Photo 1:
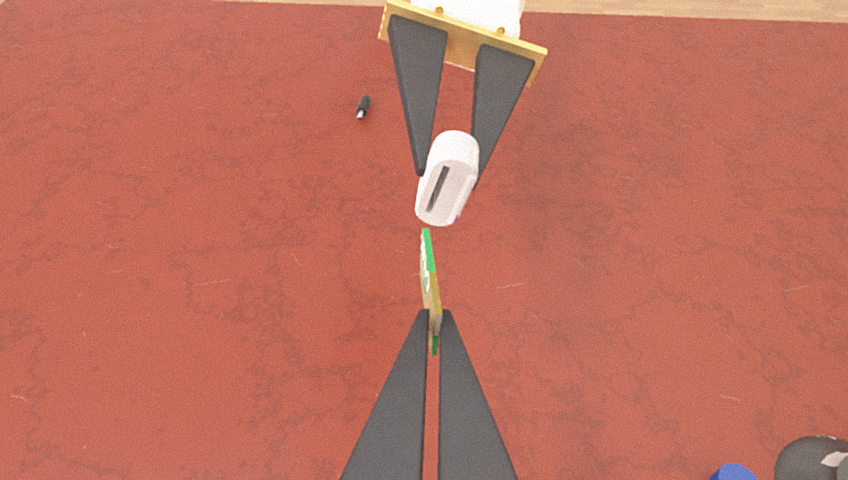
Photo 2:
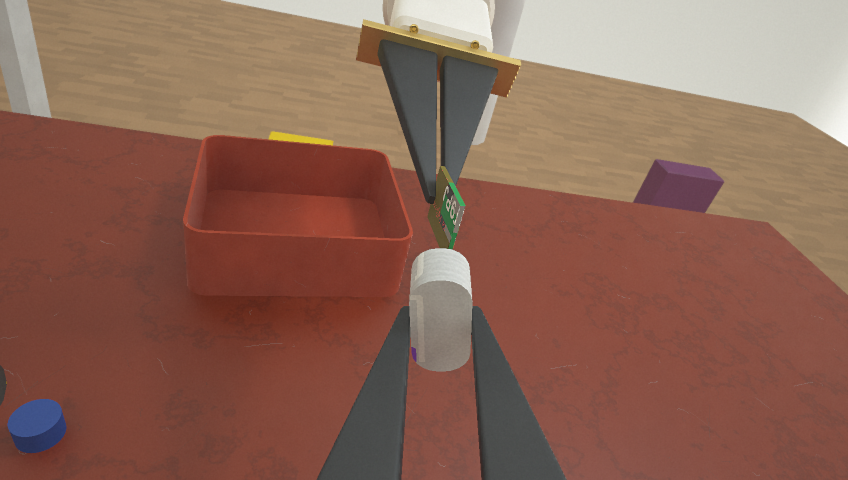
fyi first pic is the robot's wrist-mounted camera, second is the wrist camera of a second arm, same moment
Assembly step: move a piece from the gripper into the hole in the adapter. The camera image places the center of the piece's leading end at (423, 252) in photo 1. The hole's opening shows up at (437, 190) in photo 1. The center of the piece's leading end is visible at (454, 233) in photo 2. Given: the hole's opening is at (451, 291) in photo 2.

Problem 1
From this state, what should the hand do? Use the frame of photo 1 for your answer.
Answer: Swing the piece's tail end 12.7 degrees left, pivoting on its leading end. Turn it 13.6 degrees clockwise, as seen from its tail end. Shift the piece 1.7 mm right and 0.8 mm away from the camera. Then guide it straight in.
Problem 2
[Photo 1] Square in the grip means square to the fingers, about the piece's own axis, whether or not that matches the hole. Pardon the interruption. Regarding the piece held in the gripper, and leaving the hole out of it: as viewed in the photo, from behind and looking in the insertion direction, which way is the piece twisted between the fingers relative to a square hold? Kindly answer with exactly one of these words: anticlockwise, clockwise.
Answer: clockwise
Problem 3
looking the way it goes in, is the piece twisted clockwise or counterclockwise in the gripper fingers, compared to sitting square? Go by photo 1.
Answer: clockwise
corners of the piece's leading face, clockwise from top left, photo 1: (422, 228), (428, 227), (425, 273), (419, 273)
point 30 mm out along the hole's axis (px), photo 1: (429, 249)
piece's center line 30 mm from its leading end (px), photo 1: (435, 330)
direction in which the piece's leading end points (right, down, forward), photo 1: [-0.11, -0.76, 0.64]
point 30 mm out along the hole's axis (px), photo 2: (449, 238)
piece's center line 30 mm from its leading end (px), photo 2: (436, 194)
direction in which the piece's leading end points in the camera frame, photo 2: [0.20, 0.55, -0.81]
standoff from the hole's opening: 32.1 mm
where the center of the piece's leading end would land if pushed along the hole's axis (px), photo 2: (457, 290)
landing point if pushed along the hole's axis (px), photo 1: (432, 188)
